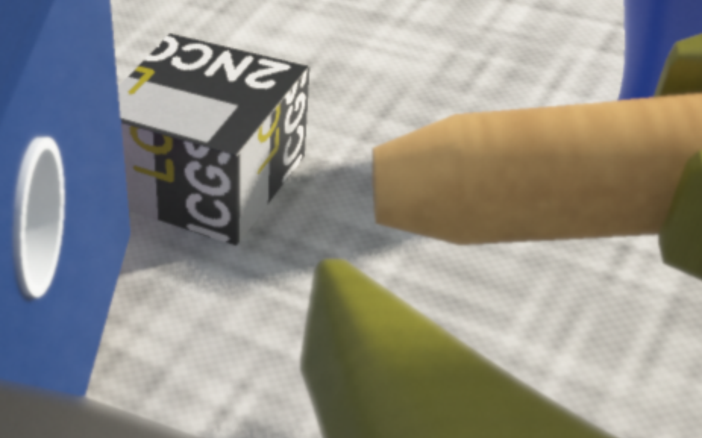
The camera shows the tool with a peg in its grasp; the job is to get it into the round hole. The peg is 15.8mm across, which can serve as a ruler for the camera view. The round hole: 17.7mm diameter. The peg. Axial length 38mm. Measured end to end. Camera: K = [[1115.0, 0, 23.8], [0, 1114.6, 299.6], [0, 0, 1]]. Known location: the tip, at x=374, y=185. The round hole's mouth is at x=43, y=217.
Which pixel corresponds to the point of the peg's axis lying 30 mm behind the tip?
x=646, y=167
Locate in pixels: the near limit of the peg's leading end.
x=376, y=184
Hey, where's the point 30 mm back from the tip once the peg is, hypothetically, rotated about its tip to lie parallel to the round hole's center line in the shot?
x=646, y=201
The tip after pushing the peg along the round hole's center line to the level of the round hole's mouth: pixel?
x=57, y=167
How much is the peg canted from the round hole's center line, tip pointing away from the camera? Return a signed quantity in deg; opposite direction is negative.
-1
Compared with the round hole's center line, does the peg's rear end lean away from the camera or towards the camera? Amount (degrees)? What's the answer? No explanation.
Away, 1 deg
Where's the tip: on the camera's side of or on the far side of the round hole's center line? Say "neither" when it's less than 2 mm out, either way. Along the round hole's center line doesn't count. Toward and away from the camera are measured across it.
Far side
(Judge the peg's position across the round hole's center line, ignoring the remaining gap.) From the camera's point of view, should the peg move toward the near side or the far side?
Toward the near side.
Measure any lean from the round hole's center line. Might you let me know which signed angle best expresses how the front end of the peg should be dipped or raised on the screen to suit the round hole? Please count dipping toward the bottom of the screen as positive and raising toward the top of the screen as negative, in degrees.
-7°
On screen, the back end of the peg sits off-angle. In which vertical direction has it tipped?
Up
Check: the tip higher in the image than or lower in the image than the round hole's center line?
Higher
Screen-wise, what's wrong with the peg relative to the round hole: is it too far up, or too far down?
It's too far up on the screen.
